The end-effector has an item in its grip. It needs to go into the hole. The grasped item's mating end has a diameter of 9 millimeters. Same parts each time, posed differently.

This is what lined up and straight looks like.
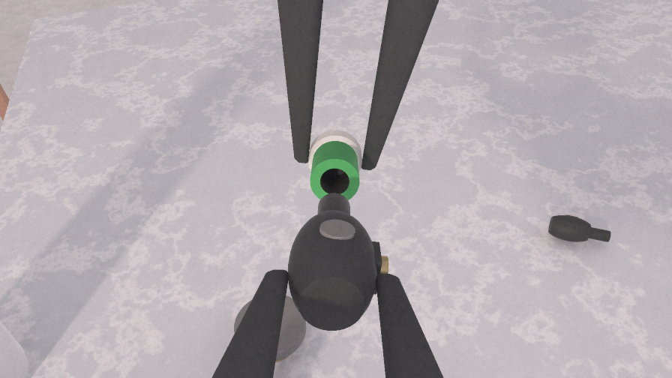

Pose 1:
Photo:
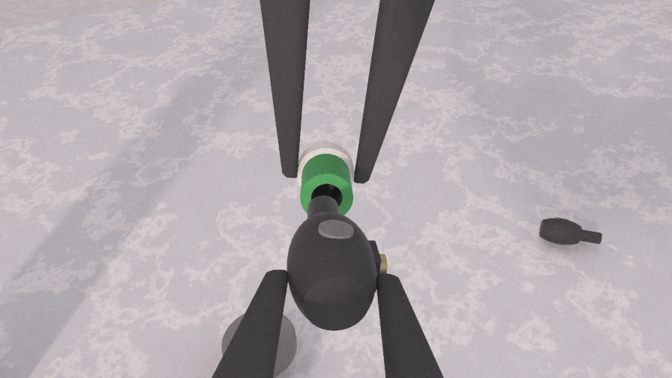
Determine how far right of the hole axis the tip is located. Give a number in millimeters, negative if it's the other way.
-1.2

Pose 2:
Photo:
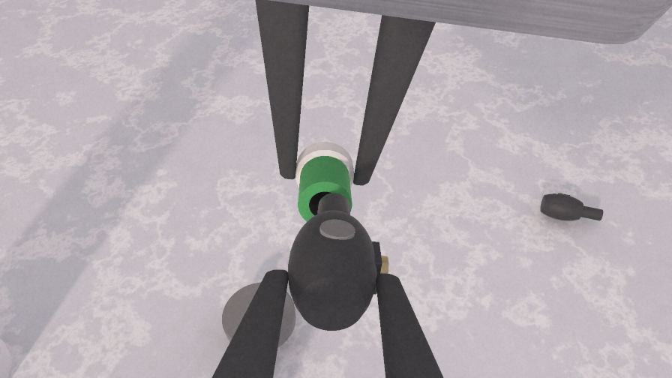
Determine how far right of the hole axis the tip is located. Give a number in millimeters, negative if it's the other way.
2.6

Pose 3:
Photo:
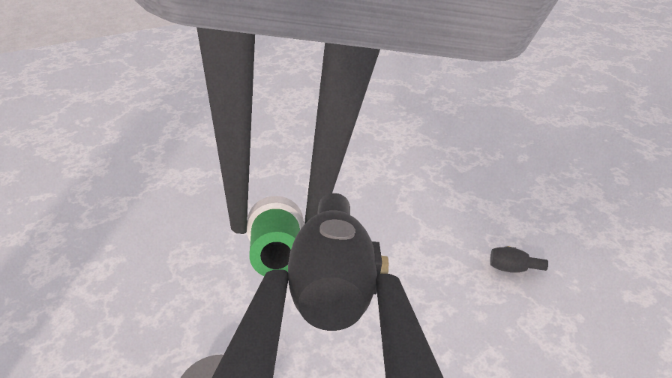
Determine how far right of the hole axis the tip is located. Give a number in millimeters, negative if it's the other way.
18.5

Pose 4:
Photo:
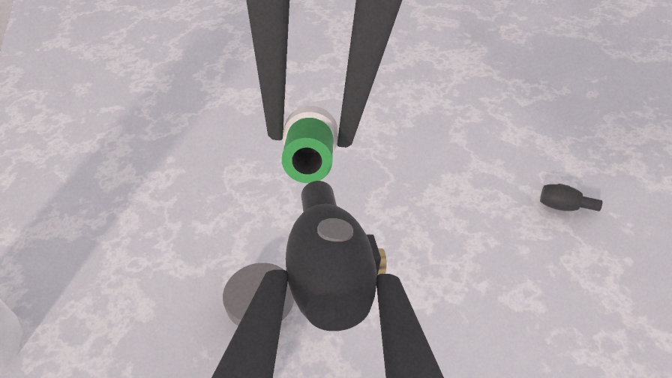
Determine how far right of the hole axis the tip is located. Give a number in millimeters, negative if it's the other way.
4.0

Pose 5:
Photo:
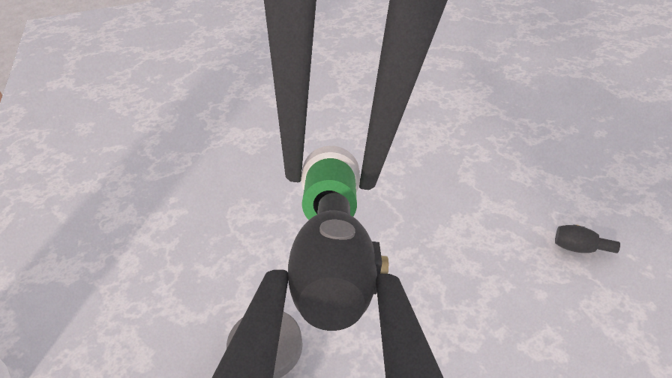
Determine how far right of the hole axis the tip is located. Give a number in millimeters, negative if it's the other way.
1.3

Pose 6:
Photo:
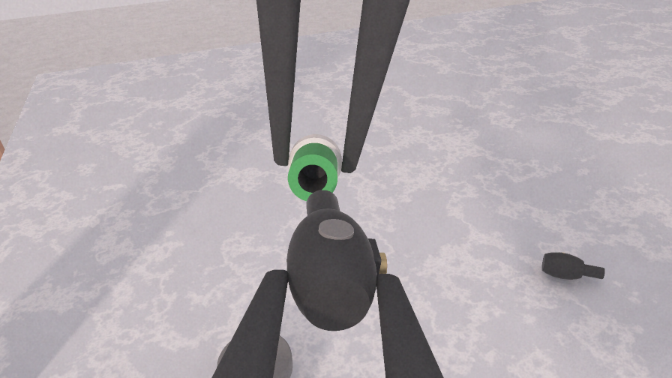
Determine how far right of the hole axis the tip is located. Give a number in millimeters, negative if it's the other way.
3.7

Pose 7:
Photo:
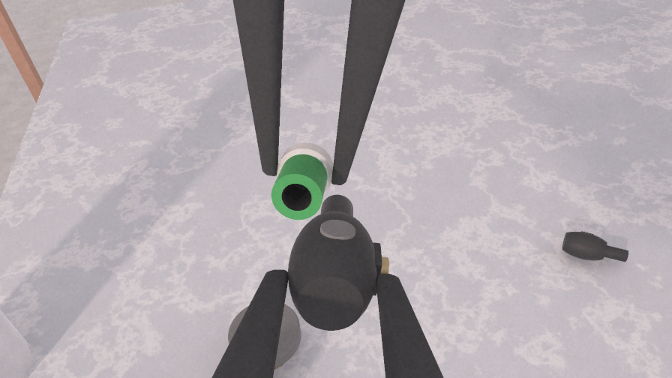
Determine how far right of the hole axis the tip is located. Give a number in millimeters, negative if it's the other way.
12.4
